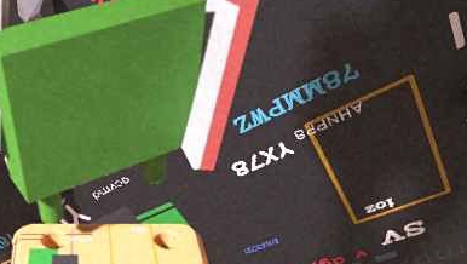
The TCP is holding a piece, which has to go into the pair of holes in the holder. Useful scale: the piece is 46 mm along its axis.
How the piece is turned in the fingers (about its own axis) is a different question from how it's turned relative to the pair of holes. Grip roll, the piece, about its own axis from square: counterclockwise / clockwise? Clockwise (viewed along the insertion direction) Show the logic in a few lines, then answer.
Across its leading end, its midline runs from (42, 222) to (163, 176)
Square in the fingers, that would run from (37, 202) to (173, 193)
So it's rolled about 26° counterclockwise
=> Counterclockwise
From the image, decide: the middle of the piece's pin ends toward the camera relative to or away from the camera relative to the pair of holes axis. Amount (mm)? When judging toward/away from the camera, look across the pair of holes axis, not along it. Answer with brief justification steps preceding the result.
Leading end at (105, 198), pair of holes at (111, 239)
Gap along the axis ≈ 10.3 mm
Pushed straight in, it lands at (103, 227)
Its miss has a component of 11.5 px away from the camera
Scale that way ≈ 2.51 px/mm
Offset = 11.5 / 2.51 = 4.6 mm
=> Away, 4.6 mm
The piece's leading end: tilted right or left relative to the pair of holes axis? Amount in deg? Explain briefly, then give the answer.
Leading end at (105, 198)
30 mm back along its center line: (100, 92)
If it were straight, that would be at (112, 91)
The difference has a component of 12.1 px left
At about 4.57 px/mm, that's 12.1 / 4.57 = 2.6 mm
Its back end leans asin(2.6 / 30) = 5° that way, so its leading end points right
=> Right, 5°
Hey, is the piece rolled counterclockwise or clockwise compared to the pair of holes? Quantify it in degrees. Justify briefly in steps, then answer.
Across its leading end, its midline runs from (42, 222) to (163, 176)
Matched to the pair of holes, that would run from (37, 202) to (173, 193)
So it's rolled about 26° counterclockwise
=> Counterclockwise, 26°
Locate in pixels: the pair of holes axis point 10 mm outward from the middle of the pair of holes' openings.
(113, 211)
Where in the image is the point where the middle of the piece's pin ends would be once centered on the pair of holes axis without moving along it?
(113, 210)
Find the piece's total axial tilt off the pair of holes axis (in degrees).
5°
